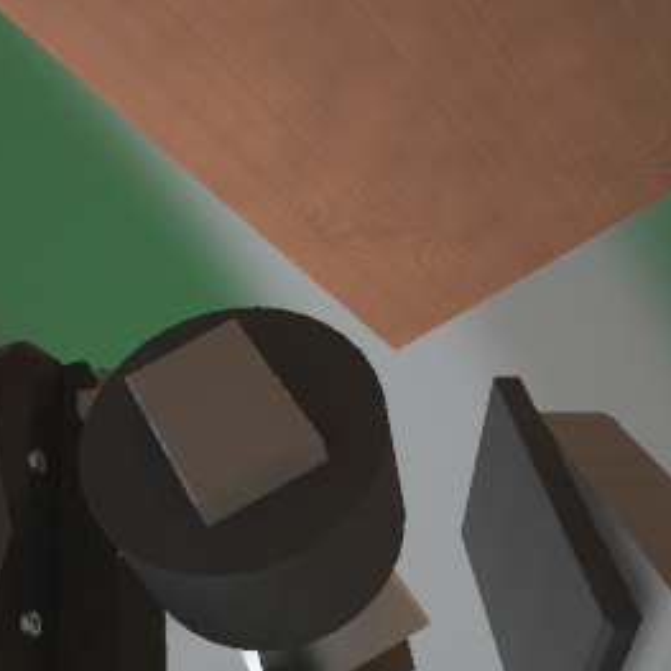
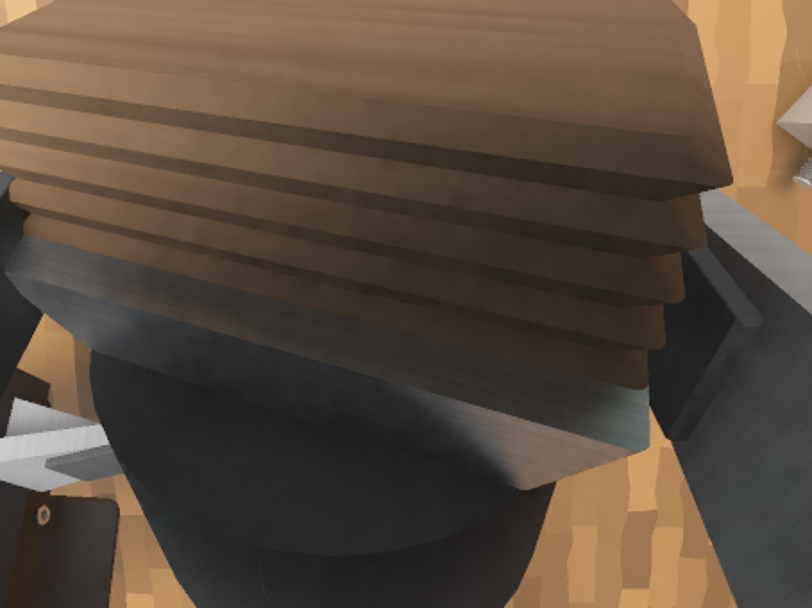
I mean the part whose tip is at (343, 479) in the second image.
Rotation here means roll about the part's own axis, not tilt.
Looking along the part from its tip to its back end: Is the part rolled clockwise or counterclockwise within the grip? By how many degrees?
Counterclockwise, 22°
